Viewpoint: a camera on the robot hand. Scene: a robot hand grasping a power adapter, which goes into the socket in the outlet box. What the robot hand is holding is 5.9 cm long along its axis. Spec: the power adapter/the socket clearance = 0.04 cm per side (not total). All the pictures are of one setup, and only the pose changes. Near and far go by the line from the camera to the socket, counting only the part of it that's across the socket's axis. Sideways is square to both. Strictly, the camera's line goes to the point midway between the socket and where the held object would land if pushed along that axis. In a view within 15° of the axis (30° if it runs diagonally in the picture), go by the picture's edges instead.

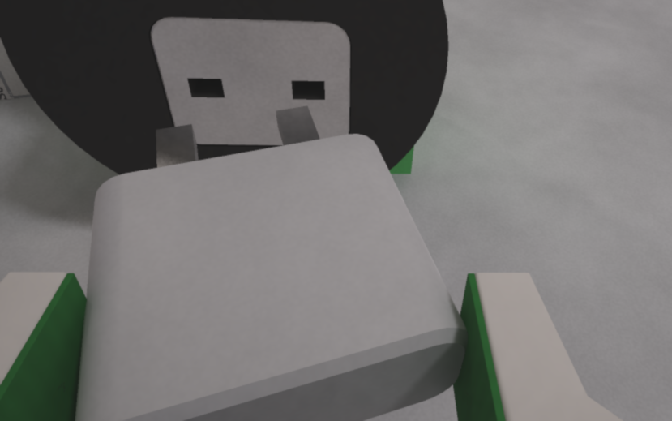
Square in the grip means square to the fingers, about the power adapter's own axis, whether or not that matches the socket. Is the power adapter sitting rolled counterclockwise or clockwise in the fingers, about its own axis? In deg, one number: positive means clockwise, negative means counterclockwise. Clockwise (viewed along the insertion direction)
0
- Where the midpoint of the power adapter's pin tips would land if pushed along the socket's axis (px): [247, 81]
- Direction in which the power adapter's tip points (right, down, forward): [-0.32, -0.66, 0.68]

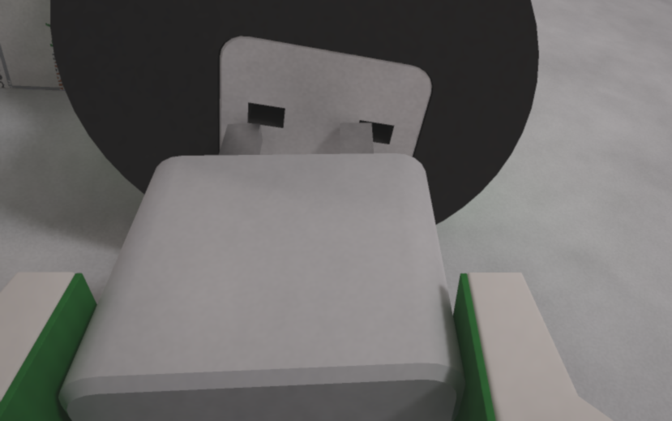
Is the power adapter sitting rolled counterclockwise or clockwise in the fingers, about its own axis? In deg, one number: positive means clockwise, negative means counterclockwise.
0
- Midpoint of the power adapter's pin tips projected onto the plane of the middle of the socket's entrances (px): [301, 128]
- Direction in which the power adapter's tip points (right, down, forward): [-0.07, -0.64, 0.76]
